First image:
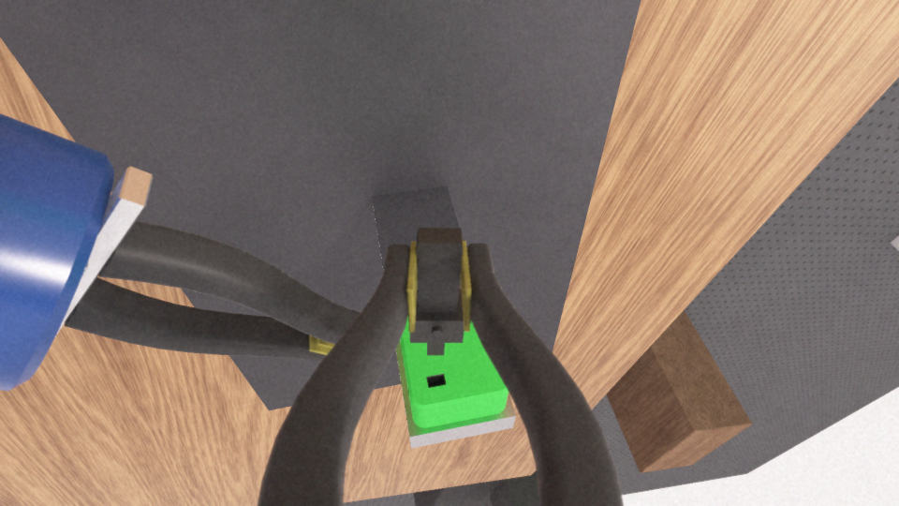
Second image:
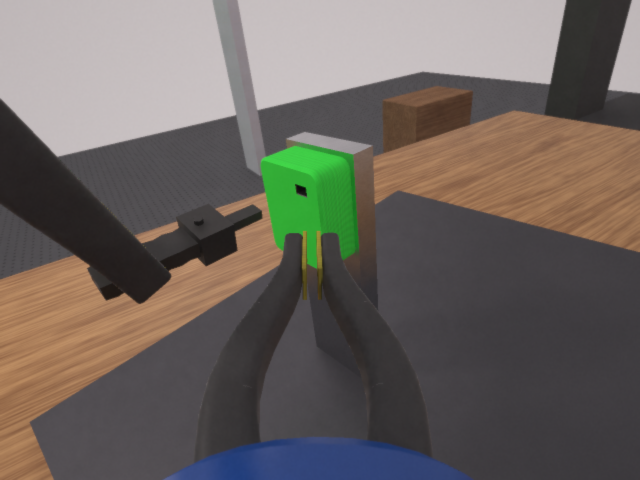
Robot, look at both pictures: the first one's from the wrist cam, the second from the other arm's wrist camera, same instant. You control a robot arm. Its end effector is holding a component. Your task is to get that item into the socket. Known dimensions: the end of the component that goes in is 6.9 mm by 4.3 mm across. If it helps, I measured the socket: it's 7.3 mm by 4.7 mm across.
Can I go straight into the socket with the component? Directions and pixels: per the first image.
No. Twist the component 10 degrees anticlockwise, as seen from its tail end. Then push it straight in.
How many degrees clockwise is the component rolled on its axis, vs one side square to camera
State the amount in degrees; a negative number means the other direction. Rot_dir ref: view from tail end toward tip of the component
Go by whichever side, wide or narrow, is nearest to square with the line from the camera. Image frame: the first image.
-2
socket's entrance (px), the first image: (436, 380)
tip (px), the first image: (435, 351)
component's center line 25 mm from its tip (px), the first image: (436, 316)
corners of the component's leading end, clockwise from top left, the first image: (426, 346), (443, 346), (444, 356), (426, 356)
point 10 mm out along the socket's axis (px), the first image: (436, 369)
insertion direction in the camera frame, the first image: [-0.01, 0.65, 0.76]
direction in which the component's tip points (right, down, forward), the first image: [-0.04, 0.65, 0.76]
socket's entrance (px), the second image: (301, 190)
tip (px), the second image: (257, 211)
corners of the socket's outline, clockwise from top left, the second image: (295, 184), (305, 187), (306, 197), (296, 193)
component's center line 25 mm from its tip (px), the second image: (207, 233)
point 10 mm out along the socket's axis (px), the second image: (285, 198)
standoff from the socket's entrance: 25.9 mm
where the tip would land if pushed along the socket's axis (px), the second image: (301, 190)
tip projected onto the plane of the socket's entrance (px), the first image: (436, 380)
